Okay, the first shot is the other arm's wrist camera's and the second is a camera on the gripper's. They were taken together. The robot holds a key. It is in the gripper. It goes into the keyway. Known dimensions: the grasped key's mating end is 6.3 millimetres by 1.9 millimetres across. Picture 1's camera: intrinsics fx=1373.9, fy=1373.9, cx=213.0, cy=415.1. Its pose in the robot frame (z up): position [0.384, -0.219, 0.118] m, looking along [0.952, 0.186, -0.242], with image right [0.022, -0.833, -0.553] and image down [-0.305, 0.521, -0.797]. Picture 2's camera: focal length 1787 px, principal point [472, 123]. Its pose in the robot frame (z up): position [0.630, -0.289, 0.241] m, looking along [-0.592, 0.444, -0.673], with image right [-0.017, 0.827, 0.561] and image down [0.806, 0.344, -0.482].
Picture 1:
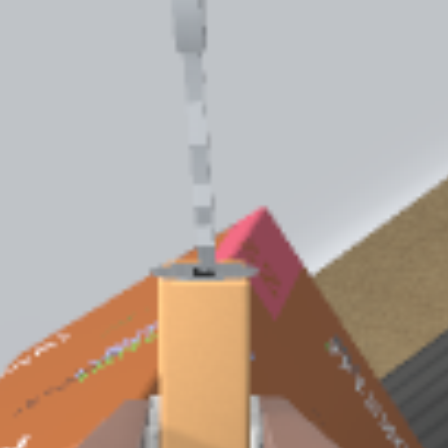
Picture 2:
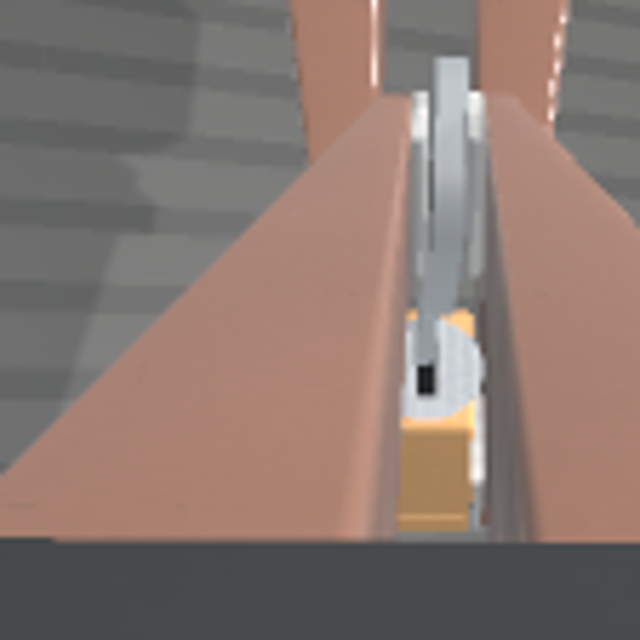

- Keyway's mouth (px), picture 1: [203, 271]
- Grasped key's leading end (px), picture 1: [208, 269]
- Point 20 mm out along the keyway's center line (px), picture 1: [202, 89]
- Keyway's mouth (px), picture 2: [426, 368]
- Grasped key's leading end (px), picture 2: [422, 351]
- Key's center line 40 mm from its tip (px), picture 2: [448, 152]
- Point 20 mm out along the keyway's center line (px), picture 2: [426, 279]
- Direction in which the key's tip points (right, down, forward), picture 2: [-0.08, 0.56, 0.83]
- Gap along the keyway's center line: 0.0005 m
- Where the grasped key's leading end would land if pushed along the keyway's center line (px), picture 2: [422, 353]
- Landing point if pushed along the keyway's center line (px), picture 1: [208, 274]

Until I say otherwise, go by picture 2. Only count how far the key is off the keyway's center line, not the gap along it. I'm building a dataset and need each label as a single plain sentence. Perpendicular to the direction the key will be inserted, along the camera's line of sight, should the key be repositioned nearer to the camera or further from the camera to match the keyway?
It should be repositioned nearer to the camera.

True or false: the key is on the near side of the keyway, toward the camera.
False

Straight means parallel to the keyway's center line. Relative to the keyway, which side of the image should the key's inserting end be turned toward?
Right

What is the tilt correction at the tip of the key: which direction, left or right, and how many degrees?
Right, 4°

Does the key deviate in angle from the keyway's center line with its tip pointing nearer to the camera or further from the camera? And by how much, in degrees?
0°

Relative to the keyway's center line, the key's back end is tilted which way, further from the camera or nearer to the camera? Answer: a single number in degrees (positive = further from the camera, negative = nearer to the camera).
0

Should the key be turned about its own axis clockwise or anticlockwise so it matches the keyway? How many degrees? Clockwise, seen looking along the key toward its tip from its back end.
Anticlockwise, 1°

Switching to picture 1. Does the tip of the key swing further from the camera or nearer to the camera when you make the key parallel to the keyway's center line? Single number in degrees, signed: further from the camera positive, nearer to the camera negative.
0

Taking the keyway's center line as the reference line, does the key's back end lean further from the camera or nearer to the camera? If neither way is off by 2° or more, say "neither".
neither
